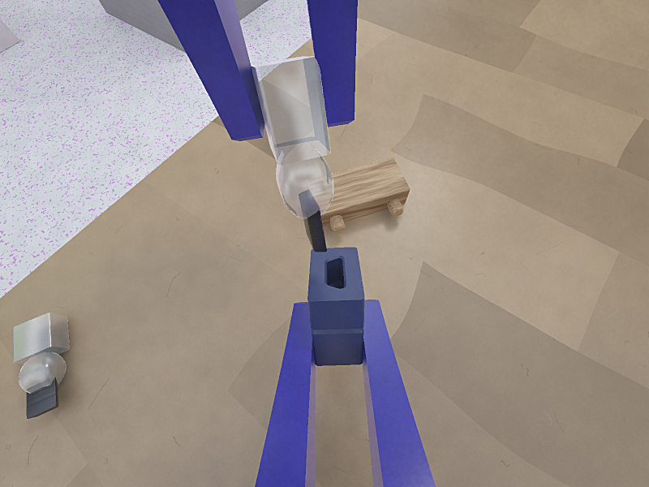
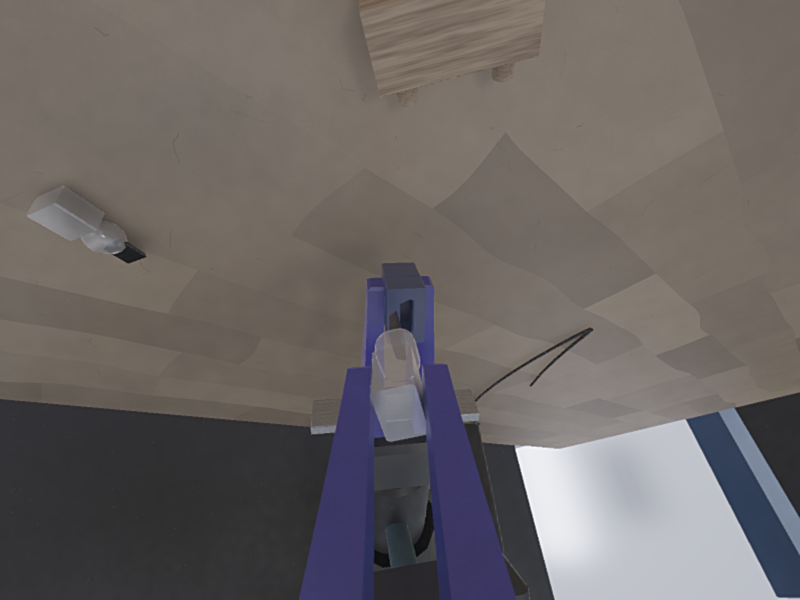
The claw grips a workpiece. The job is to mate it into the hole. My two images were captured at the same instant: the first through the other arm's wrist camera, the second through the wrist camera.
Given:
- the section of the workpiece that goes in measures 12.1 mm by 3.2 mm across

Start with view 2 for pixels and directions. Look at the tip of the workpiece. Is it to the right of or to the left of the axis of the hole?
Left
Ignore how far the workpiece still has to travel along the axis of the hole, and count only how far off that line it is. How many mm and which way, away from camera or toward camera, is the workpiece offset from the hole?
2.8 mm toward the camera.
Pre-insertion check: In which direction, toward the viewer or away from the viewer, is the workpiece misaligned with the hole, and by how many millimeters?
Toward the viewer, 2.8 mm
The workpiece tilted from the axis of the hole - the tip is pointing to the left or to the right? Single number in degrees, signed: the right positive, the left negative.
+5
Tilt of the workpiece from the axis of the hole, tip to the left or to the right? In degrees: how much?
Right, 5°
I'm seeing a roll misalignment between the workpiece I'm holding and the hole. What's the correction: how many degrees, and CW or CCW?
15° CW
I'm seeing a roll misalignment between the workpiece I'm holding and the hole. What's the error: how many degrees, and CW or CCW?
15° CCW
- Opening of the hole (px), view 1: (334, 271)
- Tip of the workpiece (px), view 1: (315, 241)
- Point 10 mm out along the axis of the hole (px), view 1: (333, 240)
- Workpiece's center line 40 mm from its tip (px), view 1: (283, 71)
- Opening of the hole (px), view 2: (406, 317)
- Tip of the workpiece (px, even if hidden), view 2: (396, 325)
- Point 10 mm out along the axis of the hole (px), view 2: (410, 331)
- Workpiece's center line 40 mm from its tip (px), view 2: (400, 409)
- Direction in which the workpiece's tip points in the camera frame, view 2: [-0.03, -0.46, 0.89]
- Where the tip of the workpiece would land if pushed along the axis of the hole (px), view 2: (393, 313)
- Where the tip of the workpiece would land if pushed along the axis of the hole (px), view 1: (318, 267)
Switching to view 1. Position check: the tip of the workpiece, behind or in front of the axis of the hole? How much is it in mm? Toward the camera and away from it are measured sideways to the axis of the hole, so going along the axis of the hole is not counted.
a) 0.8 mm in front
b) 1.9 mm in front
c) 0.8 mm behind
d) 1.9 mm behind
d
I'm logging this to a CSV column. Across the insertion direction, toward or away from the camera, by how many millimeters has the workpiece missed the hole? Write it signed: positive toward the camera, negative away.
-1.9
